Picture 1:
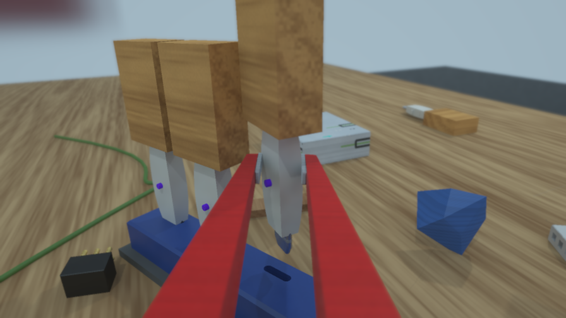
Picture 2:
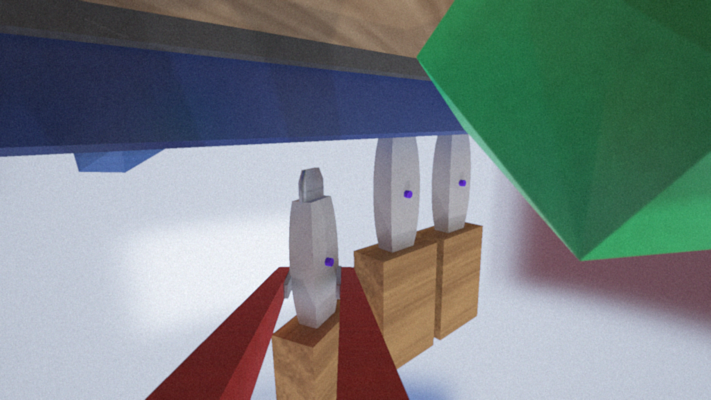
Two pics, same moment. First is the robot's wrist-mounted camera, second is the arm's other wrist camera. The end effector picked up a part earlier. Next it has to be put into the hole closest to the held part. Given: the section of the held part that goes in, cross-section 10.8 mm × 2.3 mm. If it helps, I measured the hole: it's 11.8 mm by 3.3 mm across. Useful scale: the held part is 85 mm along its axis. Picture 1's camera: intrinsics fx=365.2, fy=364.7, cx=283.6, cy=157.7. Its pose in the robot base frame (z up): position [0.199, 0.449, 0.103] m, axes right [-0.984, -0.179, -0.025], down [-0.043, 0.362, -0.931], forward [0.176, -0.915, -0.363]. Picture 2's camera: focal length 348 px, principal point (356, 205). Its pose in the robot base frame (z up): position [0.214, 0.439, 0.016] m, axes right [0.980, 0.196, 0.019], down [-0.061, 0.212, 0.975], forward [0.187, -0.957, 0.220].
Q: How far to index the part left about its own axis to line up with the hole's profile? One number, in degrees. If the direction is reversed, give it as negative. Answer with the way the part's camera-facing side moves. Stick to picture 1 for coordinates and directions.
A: -23
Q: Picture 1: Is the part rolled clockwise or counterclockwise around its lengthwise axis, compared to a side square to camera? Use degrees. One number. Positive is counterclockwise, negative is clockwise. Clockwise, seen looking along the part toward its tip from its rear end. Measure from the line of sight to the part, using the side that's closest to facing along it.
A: 26
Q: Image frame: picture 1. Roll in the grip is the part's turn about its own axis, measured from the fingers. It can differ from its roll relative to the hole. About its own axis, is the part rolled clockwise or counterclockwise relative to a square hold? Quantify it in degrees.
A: counterclockwise, 28°
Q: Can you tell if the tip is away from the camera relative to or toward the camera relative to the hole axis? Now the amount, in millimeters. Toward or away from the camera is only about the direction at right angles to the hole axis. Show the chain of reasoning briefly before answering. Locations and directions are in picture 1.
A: Picture 1: tip at (283, 248), hole at (277, 273)
Picture 2: tip at (310, 168), hole at (317, 139)
Let g be the gap along the axis, d the offset away from picture 1's camera, and s the offset to the right in picture 1
s ≈ 2.5 mm
In picture 1 it looks 8.3 mm out along the axis: 0.78 g + 0.63 d - 0.01 s = 8.3
In picture 2 it looks 7.9 mm out along the axis: 1.0 g - 0.03 d = 7.9
Solving: g = 8.0 mm, d = 3.3 mm
Answer: away, 3.3 mm
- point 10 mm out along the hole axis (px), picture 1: (276, 249)
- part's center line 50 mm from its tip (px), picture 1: (279, 109)
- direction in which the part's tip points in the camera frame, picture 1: [0.02, 0.93, 0.36]
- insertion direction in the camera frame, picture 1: [0.02, 0.93, 0.36]
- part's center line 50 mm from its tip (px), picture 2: (318, 332)
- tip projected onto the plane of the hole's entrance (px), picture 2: (309, 138)
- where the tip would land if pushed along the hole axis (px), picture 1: (284, 266)
